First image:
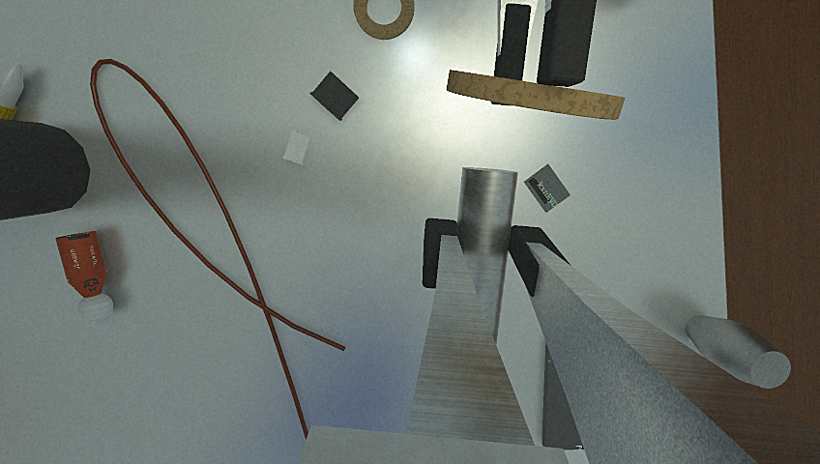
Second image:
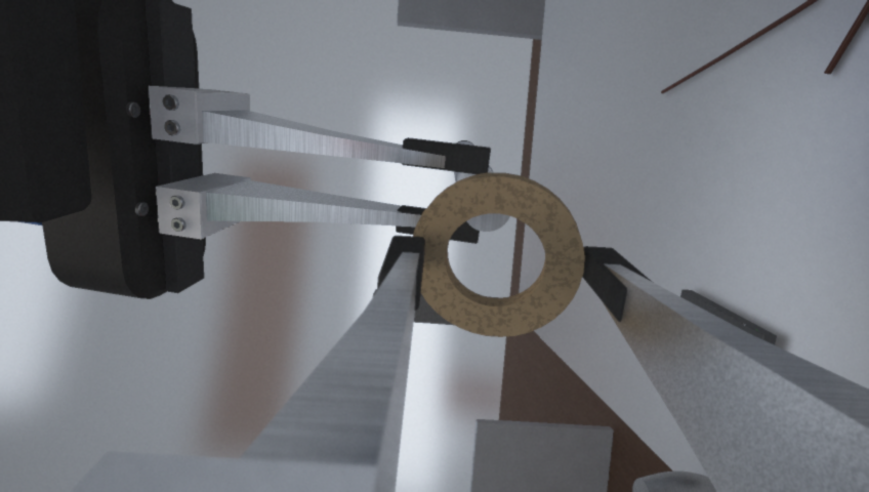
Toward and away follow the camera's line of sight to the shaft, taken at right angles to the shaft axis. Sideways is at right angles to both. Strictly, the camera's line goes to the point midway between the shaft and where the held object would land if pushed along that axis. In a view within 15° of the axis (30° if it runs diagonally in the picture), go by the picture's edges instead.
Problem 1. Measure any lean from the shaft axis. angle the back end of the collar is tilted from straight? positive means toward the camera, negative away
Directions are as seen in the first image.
+9°
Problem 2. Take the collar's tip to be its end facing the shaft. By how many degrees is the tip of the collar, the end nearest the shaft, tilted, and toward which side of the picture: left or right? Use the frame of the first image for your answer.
6° to the left
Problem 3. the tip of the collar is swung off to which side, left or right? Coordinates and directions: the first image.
left
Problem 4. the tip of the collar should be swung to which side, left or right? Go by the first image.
right
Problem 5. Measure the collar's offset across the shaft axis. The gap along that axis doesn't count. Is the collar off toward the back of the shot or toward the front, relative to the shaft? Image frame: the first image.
Toward the back
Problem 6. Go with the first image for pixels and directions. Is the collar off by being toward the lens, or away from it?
Away from the lens, 3.3 mm.
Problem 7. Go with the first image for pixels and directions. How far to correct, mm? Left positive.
8.5 mm
